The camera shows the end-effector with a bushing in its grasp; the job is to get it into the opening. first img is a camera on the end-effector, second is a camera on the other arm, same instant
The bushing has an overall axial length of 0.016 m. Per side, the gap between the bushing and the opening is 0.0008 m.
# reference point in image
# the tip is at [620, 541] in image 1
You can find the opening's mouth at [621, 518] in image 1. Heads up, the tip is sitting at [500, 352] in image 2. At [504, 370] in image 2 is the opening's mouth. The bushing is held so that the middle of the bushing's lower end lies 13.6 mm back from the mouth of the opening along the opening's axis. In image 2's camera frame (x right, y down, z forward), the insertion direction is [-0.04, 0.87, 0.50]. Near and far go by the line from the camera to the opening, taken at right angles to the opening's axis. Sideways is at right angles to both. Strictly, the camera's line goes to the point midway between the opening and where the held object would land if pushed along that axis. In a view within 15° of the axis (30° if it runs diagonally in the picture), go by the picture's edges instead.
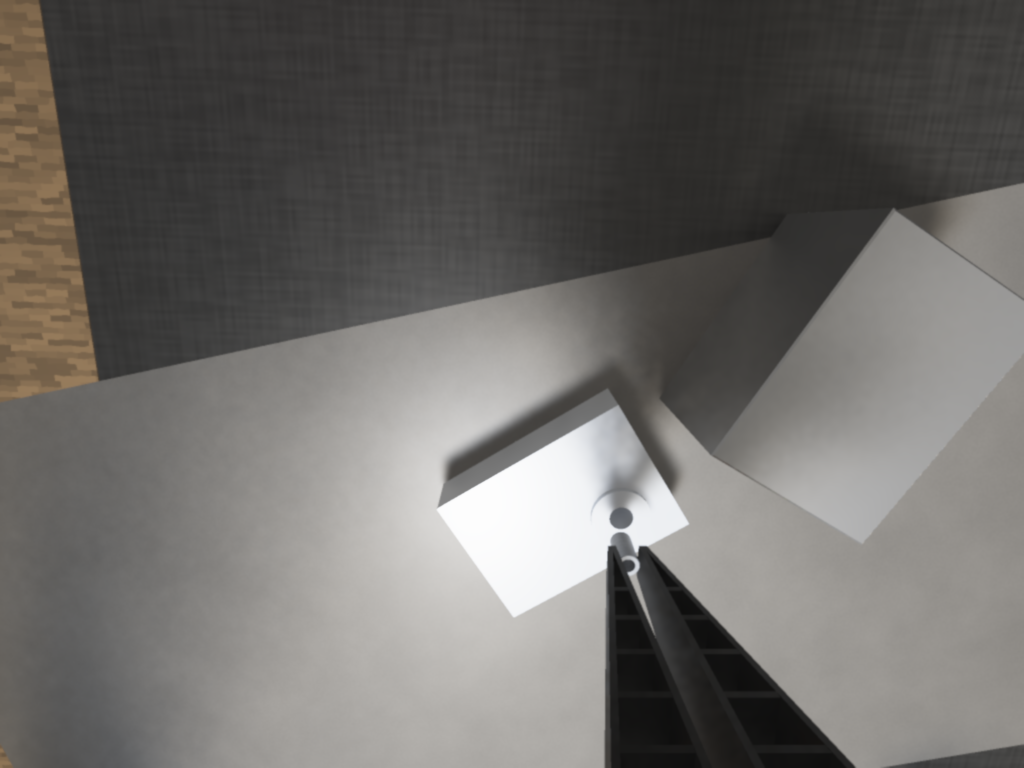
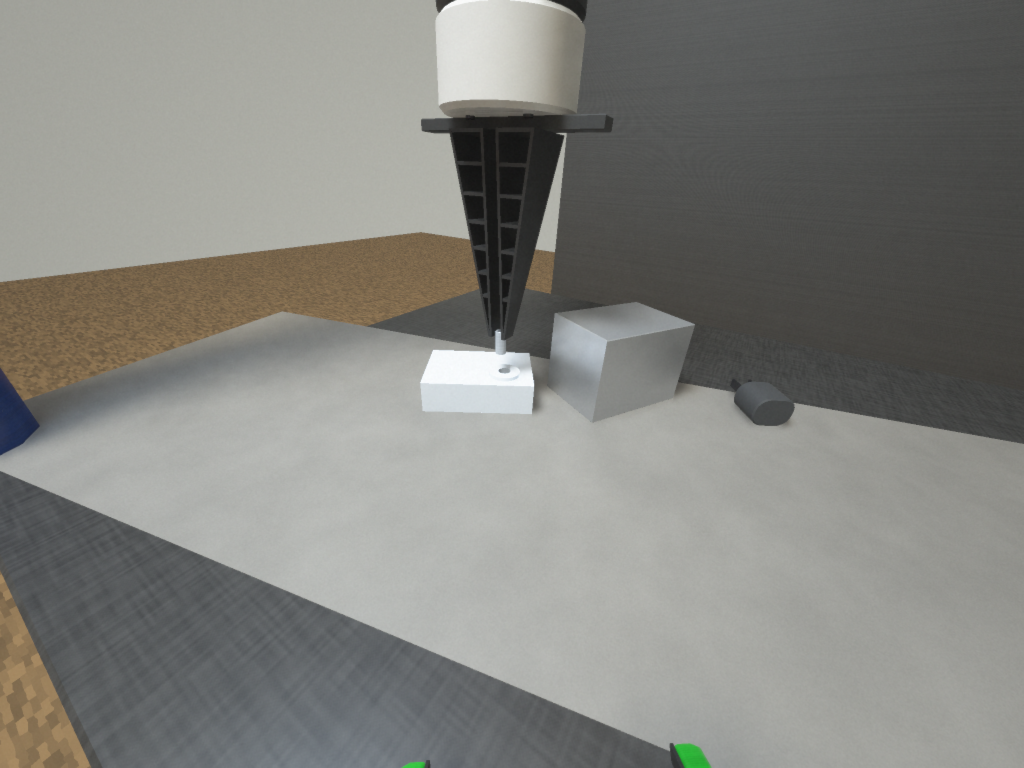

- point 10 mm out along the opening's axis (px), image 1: [626, 532]
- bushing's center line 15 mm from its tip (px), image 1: [627, 564]
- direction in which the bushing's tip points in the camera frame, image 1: [0.04, -0.24, 0.97]
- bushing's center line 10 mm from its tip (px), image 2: [500, 339]
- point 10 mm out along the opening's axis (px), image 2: [505, 358]
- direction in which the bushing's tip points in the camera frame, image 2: [-0.02, 0.89, 0.46]
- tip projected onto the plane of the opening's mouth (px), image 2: [500, 370]
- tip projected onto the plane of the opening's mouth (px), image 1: [613, 522]

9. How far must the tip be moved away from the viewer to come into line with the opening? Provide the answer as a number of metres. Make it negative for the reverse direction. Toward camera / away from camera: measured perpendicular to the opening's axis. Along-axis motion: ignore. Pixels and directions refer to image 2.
-0.0001

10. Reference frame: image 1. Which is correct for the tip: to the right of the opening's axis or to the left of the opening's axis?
left

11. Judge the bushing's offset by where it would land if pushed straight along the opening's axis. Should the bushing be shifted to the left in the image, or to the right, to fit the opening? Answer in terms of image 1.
It should be shifted to the right.
